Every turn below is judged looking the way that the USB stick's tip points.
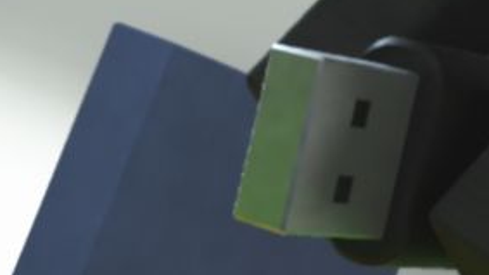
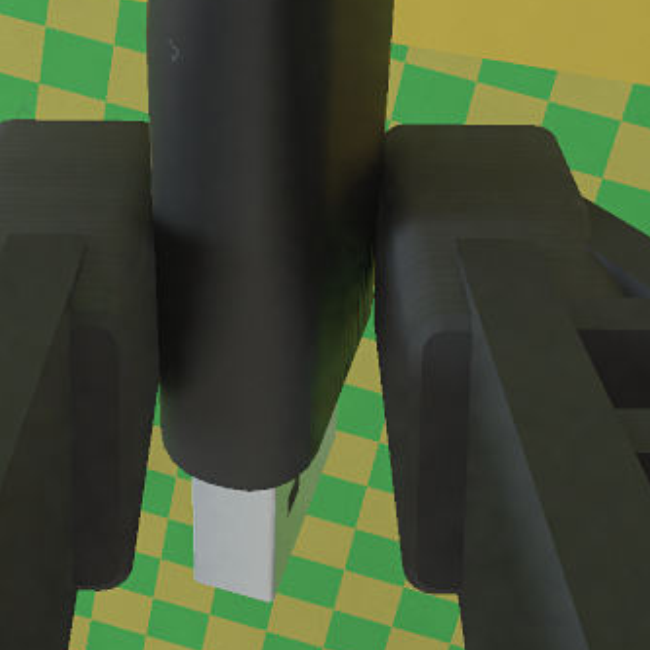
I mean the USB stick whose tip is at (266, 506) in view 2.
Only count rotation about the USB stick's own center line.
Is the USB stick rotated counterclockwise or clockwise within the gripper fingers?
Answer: Clockwise
